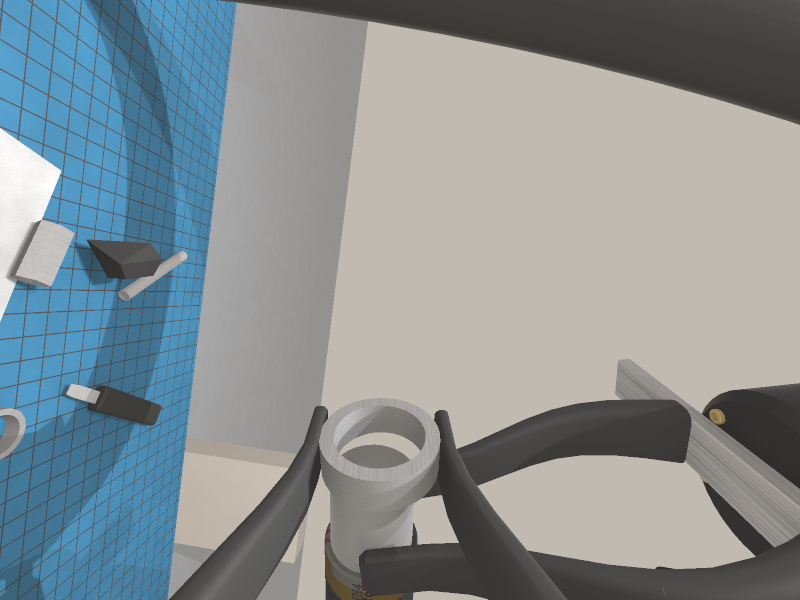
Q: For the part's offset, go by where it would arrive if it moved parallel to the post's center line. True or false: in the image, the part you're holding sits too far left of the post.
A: False
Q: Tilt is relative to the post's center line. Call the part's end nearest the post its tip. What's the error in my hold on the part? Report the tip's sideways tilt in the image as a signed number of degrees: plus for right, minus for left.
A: 2°
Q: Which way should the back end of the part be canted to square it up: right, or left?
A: It should be canted right.
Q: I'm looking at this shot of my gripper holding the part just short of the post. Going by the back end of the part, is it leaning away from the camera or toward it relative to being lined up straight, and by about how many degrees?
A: Toward the camera, 2°
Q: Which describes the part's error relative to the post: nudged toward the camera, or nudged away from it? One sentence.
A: It's nudged away from the camera.
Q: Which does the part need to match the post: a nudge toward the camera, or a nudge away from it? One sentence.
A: It needs a nudge toward the camera.
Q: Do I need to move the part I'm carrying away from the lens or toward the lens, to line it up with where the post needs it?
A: I need to move it toward the lens.
